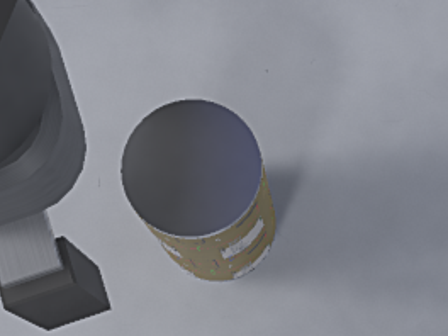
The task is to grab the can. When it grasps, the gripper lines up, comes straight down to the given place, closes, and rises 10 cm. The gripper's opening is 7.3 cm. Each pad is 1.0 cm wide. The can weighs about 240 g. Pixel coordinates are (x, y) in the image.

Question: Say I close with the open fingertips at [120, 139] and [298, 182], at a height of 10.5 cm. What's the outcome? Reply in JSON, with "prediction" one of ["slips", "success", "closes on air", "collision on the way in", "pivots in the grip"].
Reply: {"prediction": "success"}
